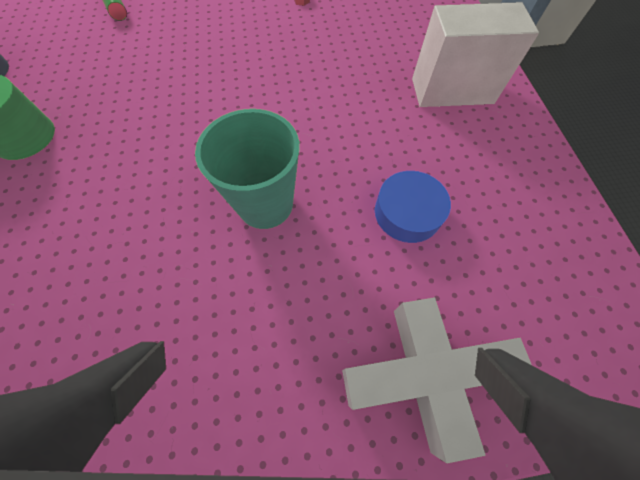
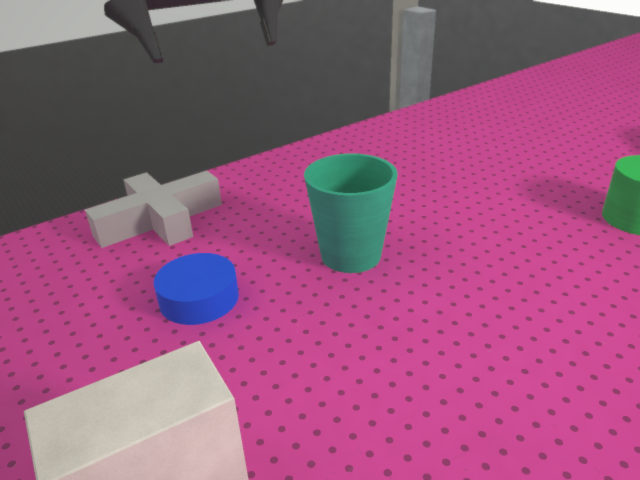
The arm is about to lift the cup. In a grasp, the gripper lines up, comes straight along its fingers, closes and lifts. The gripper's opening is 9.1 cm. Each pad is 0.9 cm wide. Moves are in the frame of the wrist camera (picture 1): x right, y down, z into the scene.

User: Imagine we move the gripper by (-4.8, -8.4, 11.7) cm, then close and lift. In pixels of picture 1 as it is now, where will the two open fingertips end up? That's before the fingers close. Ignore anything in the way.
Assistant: (180, 165) and (315, 167)

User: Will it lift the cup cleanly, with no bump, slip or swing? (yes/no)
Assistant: yes

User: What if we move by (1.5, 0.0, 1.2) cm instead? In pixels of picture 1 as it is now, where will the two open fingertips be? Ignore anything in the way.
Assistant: (229, 341) and (503, 347)

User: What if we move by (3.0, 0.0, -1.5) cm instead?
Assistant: (259, 376) and (629, 384)

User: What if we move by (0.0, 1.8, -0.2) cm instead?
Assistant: (162, 421) and (479, 429)

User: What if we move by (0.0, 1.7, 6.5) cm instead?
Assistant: (230, 341) and (410, 345)
